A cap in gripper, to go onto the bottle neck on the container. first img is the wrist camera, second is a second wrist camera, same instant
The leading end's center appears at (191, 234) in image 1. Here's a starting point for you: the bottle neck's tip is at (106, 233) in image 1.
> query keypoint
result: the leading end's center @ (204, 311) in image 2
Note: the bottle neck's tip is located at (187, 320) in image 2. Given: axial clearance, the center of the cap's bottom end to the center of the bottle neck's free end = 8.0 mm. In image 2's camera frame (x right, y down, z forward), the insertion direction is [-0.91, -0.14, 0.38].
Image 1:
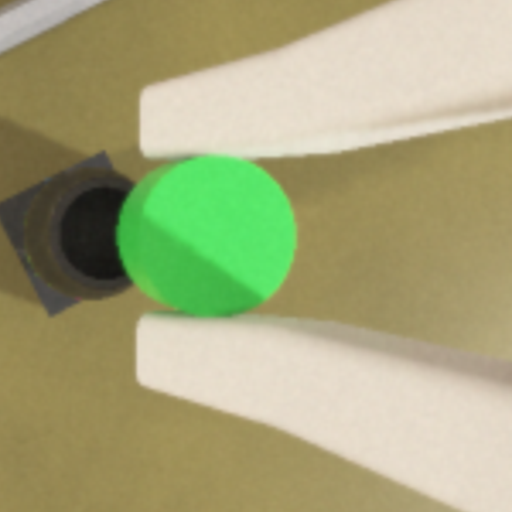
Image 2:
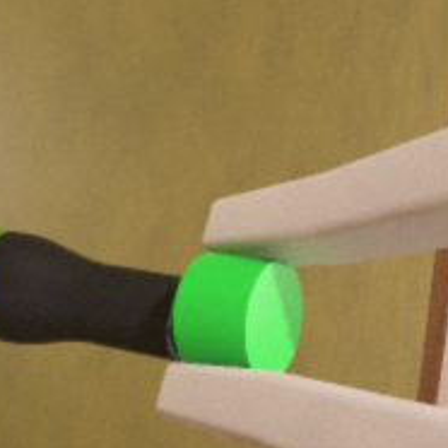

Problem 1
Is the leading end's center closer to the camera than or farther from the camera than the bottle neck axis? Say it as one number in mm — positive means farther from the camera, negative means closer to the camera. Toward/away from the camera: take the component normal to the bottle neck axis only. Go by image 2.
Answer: -10.4

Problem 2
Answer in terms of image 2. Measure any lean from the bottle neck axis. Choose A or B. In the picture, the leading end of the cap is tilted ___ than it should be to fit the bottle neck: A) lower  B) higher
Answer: A

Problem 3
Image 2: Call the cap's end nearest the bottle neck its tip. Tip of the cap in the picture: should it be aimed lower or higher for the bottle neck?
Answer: higher

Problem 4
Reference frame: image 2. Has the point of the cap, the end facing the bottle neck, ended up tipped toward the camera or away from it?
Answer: Away from it

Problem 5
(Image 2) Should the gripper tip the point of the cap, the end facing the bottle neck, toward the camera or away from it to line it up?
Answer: Toward the camera

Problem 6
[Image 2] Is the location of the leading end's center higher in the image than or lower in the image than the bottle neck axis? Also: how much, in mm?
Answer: 2.1 mm higher

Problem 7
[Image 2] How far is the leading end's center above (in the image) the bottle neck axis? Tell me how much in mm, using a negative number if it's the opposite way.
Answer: 2.1
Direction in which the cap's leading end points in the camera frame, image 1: [-0.28, 0.03, 0.96]
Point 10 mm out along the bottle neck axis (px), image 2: (237, 329)
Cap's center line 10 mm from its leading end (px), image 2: (256, 318)
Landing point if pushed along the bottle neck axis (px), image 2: (162, 303)
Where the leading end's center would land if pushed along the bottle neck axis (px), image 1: (183, 234)

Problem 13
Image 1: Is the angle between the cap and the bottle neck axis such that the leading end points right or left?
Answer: Left

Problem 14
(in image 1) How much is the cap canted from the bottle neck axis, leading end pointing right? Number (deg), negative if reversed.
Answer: -6
